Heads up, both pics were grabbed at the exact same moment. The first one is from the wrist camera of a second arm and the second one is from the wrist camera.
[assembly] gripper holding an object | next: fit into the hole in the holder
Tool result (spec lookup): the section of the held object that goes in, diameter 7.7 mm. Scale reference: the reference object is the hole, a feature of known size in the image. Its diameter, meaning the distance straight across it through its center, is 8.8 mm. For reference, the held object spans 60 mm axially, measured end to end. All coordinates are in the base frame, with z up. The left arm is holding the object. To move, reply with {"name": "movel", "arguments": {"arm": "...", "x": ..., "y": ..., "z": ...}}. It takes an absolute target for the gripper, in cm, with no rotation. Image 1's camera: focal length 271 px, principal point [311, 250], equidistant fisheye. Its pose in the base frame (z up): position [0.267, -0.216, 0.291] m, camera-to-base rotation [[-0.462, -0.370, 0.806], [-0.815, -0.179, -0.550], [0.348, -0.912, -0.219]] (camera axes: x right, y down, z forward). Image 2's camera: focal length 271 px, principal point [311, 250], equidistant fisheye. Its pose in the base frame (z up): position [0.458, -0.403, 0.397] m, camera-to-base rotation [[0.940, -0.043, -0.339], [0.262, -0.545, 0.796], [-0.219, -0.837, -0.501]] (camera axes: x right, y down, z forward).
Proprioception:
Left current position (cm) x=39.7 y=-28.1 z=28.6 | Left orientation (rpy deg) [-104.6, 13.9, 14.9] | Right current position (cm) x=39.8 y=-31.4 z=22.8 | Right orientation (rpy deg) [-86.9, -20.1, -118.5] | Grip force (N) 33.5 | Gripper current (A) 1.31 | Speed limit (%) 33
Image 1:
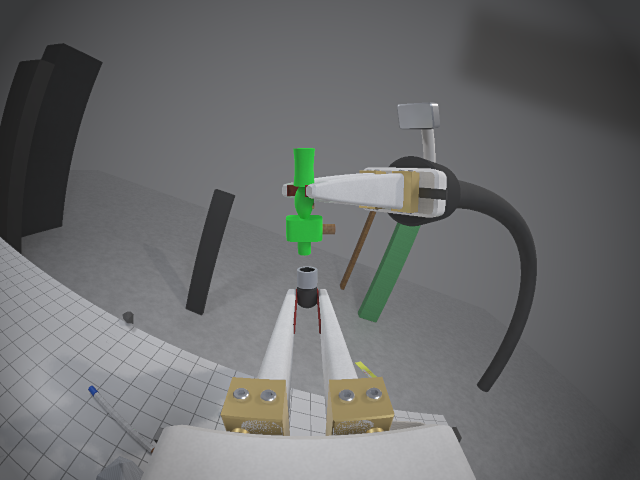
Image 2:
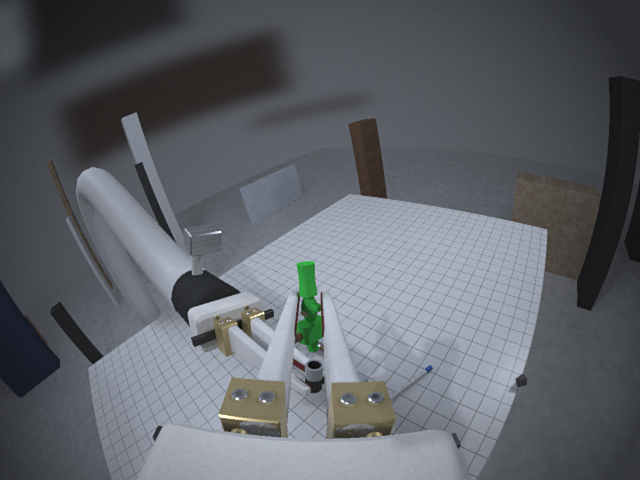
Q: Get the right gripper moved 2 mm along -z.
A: {"name": "movel", "arguments": {"arm": "right", "x": 39.8, "y": -31.4, "z": 22.6}}
